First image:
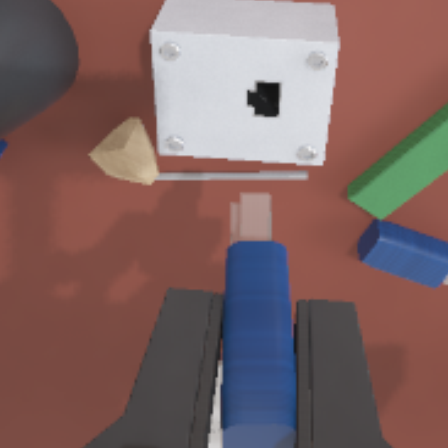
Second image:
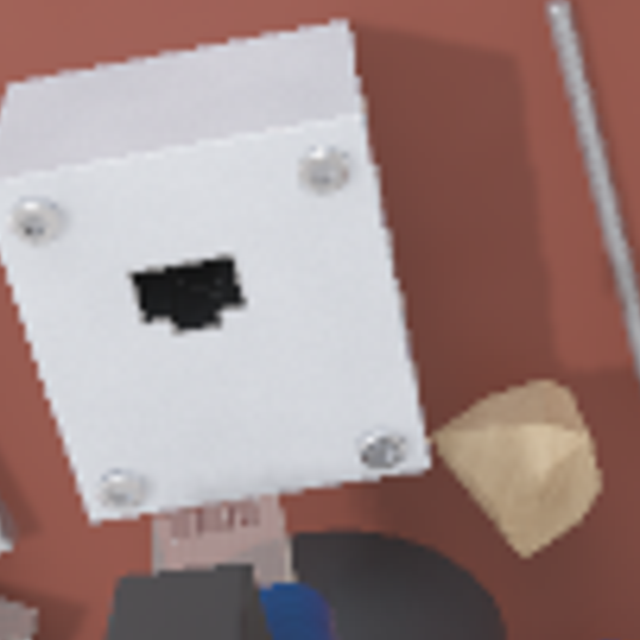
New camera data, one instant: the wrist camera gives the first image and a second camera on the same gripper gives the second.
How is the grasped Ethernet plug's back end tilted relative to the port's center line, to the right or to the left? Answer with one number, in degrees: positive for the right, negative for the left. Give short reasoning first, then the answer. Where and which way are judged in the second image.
Leading end at (222,531)
10 mm back along its center line: (226,608)
If it were straight, that would be at (220,616)
The difference has a component of 5.2 px to the right
At about 11.55 px/mm, that's 5.2 / 11.55 = 0.5 mm
Its back end leans asin(0.5 / 10) = 3° that way, so its leading end points to the left
Answer: 3
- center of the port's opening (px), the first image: (267,99)
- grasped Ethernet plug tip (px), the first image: (255,209)
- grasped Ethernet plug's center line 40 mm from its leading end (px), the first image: (257,391)
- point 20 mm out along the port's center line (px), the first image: (263,143)
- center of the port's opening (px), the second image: (187,289)
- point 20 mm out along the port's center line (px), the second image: (180,400)
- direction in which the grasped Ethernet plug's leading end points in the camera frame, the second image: [-0.05, -0.36, 0.93]
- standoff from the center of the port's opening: 39.0 mm
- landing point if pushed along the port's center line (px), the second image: (226,287)
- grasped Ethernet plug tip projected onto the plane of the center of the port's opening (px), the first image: (264,112)
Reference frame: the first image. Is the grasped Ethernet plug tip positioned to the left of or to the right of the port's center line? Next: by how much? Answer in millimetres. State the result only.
left, 0.6 mm
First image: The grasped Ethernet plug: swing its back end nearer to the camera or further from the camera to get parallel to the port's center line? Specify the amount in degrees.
nearer, 4 degrees
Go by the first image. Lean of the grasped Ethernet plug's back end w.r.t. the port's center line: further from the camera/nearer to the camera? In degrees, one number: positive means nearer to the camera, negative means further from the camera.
-4
